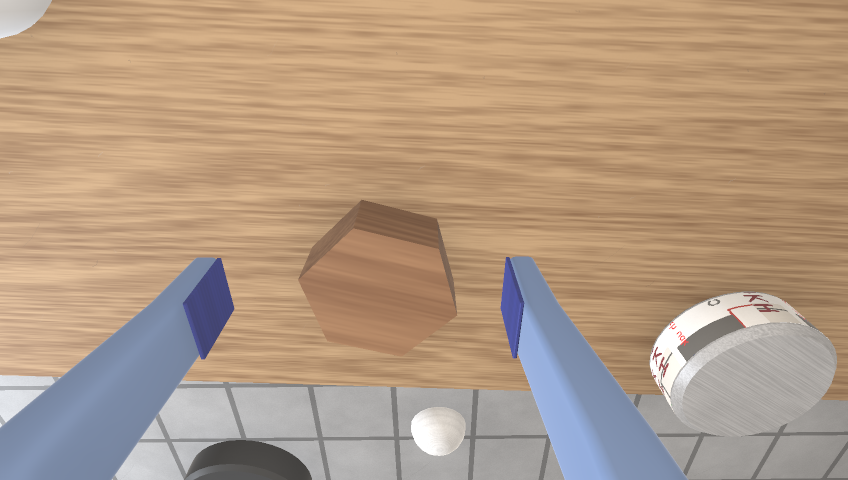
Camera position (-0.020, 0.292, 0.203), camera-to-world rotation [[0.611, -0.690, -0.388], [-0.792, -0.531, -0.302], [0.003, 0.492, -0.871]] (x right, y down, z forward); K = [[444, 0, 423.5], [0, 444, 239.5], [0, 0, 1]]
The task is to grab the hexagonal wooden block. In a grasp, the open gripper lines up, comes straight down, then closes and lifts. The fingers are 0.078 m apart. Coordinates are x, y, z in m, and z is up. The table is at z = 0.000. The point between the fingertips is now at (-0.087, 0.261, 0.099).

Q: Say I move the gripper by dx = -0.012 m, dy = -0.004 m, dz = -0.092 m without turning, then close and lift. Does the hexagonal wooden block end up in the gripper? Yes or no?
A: No

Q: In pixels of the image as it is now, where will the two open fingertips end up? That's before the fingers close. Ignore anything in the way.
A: (298, 193) and (461, 192)

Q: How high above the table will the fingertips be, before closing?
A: 0.007 m

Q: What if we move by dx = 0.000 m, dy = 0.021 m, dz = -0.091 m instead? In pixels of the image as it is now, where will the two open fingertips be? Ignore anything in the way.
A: (262, 143) and (436, 142)

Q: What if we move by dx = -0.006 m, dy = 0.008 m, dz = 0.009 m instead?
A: (178, 304) and (472, 303)
